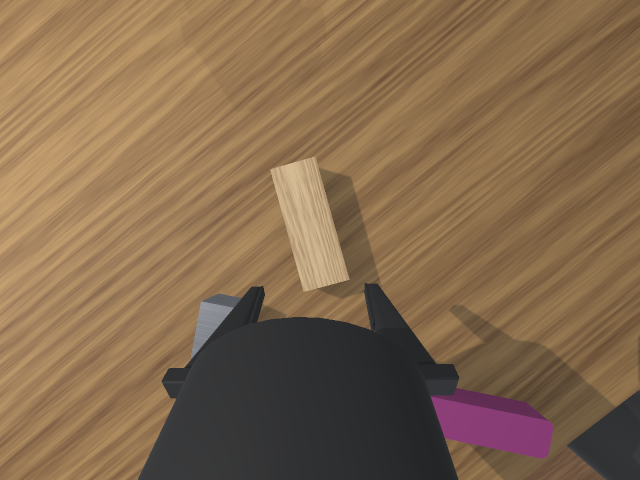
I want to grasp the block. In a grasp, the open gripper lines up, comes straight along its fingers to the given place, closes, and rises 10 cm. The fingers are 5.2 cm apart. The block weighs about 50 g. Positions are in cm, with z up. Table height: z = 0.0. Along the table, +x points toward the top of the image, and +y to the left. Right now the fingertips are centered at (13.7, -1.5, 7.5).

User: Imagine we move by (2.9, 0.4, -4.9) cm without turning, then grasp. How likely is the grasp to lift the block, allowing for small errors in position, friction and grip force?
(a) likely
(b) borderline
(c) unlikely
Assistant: b

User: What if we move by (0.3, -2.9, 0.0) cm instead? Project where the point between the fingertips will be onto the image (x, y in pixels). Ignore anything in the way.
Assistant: (369, 283)

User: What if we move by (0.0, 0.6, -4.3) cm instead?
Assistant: (309, 277)

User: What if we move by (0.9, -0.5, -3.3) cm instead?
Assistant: (325, 265)

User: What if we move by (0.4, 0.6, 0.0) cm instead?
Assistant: (301, 281)
